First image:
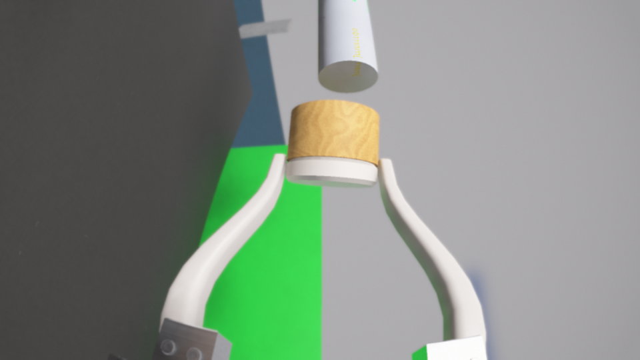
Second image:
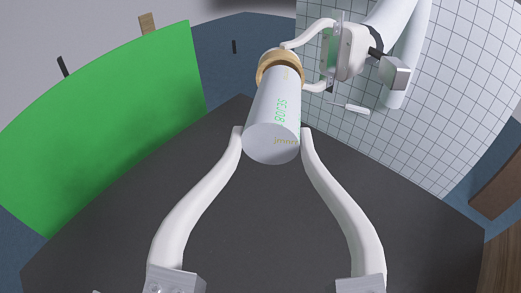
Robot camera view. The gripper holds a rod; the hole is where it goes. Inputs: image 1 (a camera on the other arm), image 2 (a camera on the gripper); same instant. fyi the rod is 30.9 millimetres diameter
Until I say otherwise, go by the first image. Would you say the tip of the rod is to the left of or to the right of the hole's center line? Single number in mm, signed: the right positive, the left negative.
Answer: 5.6
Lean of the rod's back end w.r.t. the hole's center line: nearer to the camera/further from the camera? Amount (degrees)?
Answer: Further, 6 degrees
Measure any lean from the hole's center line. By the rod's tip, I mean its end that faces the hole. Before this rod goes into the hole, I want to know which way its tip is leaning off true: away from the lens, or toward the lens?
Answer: Toward the lens
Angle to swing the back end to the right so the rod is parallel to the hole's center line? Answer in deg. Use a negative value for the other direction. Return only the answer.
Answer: 4
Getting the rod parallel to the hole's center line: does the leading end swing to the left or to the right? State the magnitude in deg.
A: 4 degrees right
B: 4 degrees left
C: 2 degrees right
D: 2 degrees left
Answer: B
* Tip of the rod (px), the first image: (348, 78)
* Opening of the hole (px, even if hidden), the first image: (335, 116)
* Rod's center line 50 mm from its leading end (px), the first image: (343, 13)
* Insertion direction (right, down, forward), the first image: [-0.07, 0.99, -0.08]
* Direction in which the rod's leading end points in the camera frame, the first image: [0.00, 0.98, -0.19]
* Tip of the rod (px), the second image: (281, 83)
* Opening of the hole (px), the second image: (280, 79)
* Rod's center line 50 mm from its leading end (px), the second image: (273, 124)
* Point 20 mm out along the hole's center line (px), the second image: (281, 89)
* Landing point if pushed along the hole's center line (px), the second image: (280, 73)
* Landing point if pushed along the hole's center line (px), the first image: (346, 117)
